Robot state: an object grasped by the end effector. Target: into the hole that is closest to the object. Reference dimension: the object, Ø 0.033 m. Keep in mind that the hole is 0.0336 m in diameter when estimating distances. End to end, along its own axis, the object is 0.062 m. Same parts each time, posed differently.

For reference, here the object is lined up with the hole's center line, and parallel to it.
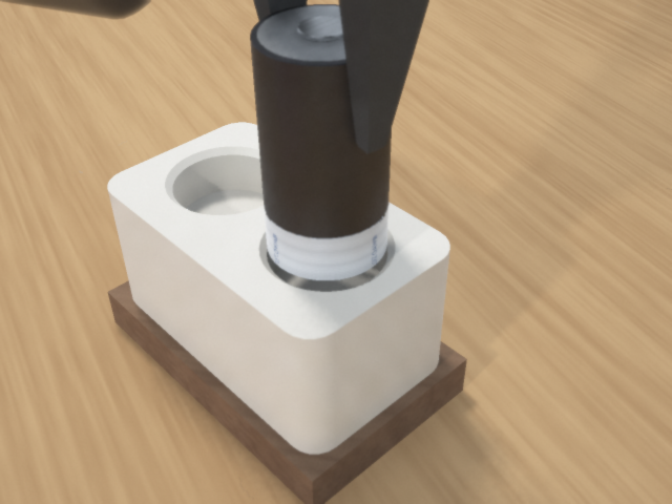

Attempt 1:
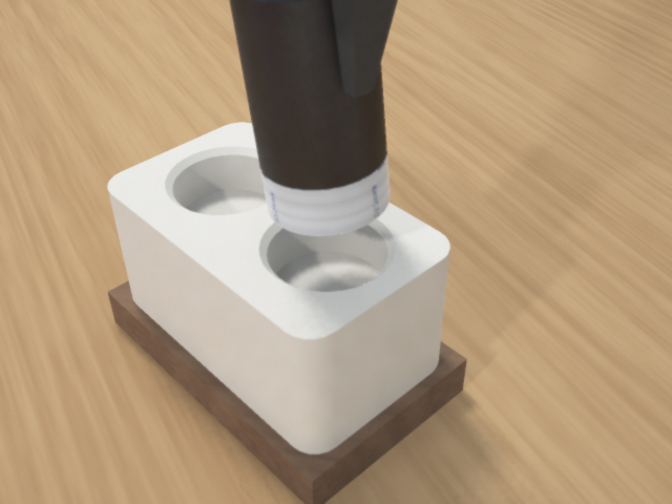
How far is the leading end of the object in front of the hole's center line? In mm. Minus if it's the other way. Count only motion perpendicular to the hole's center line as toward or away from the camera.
-2.4
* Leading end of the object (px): (328, 200)
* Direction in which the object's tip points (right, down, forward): [0.10, 0.78, 0.61]

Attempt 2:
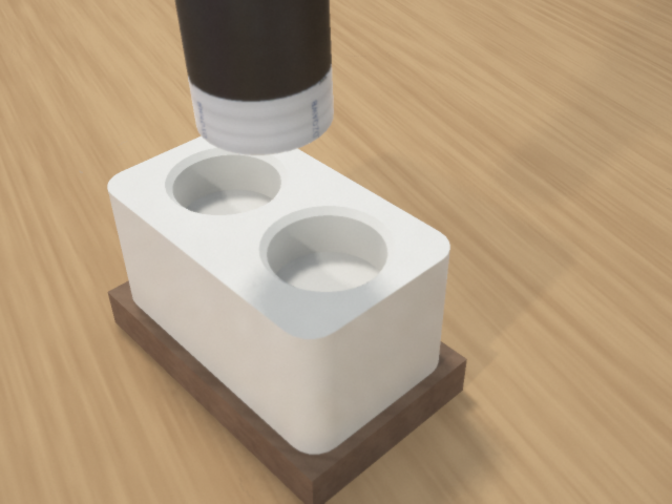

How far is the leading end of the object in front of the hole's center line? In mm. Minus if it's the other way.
1.7
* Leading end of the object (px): (265, 117)
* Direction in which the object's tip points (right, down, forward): [0.03, 0.75, 0.66]

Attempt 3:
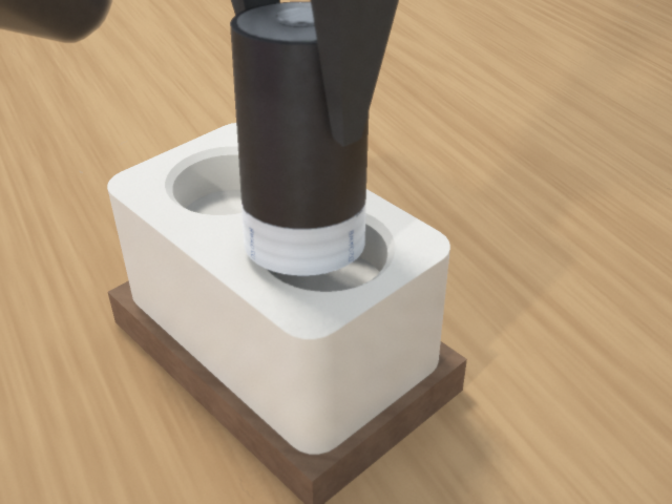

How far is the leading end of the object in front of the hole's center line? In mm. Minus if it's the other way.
0.5
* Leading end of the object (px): (304, 242)
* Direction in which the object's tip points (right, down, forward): [-0.01, 0.84, 0.54]
